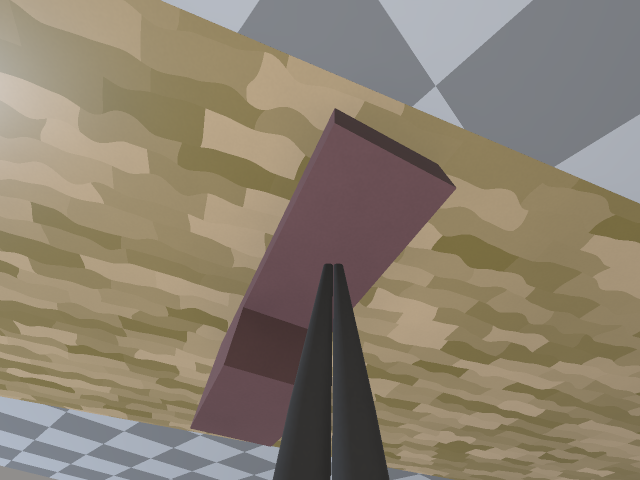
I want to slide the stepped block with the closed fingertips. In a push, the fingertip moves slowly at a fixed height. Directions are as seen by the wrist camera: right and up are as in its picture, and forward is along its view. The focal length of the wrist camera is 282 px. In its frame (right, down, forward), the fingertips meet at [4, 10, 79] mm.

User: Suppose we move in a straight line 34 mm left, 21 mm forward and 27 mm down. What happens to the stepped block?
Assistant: It slides, and turns counterclockwise by about 10° (seen from above).

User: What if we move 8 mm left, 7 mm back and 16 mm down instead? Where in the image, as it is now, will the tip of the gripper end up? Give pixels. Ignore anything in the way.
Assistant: [303, 343]

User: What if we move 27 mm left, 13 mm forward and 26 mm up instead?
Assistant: [247, 188]

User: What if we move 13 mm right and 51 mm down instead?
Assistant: [381, 457]
